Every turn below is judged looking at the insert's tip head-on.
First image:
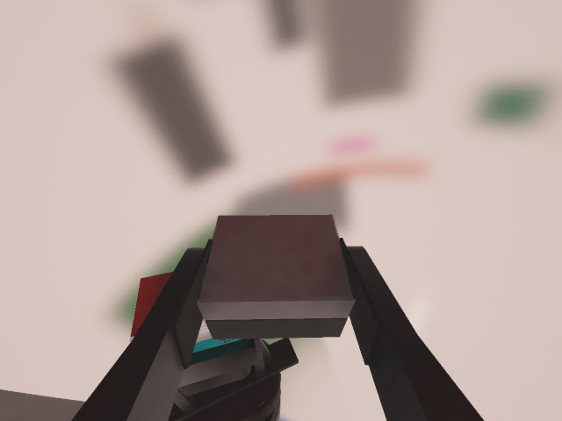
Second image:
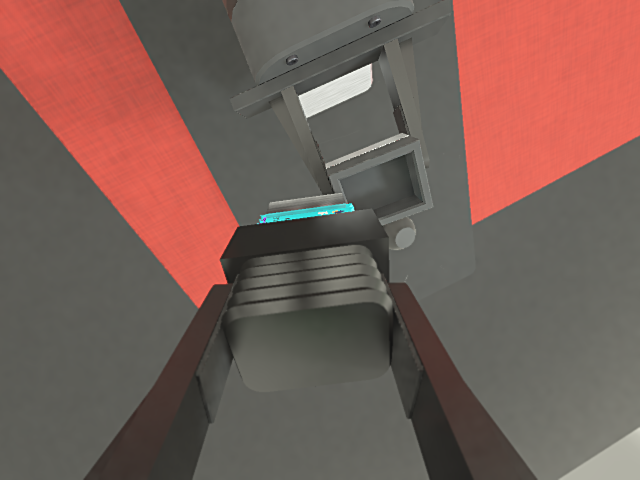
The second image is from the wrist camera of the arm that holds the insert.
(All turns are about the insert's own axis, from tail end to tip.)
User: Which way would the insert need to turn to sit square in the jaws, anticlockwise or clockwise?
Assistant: anticlockwise

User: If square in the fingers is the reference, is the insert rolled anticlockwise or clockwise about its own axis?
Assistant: clockwise
